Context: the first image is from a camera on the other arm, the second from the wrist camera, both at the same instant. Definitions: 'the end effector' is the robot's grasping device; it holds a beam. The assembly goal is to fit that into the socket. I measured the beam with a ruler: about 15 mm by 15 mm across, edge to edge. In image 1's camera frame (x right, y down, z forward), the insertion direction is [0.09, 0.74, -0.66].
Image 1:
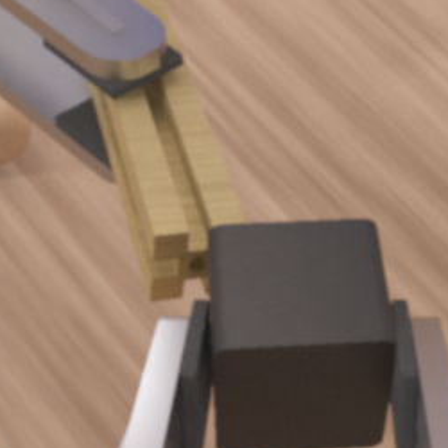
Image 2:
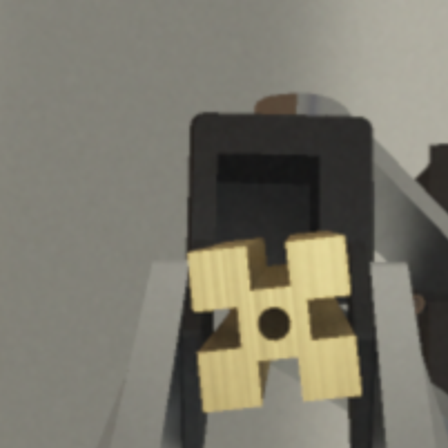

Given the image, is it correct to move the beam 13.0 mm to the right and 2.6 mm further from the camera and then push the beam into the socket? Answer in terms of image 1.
Not yet. Tilt the beam's back end 12 degrees to the right and 4 degrees nearer to the camera, pivoting on its tip. Twist it 7 degrees clockwise, as seen from its back end. Then make that move, and push it straight in.
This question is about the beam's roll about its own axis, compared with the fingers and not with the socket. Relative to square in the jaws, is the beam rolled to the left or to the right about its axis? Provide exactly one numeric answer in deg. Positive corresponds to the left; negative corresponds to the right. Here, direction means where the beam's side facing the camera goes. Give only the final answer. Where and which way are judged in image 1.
-7
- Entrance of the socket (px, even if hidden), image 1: (280, 285)
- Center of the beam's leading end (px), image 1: (197, 264)
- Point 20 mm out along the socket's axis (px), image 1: (271, 195)
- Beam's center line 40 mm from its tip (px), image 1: (148, 113)
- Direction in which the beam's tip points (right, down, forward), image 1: [0.29, 0.67, -0.68]
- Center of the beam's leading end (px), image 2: (282, 287)
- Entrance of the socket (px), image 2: (268, 205)
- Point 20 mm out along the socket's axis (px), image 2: (276, 174)
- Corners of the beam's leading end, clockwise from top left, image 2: (226, 242), (327, 231), (338, 333), (237, 344)
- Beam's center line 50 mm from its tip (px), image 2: (278, 306)
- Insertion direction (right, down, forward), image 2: [-0.08, 0.28, 0.96]
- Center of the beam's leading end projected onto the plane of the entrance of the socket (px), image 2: (280, 291)
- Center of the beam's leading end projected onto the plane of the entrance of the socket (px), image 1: (198, 281)
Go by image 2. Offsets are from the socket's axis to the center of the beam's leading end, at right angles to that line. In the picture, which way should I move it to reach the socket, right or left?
left
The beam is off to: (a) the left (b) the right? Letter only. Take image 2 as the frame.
b
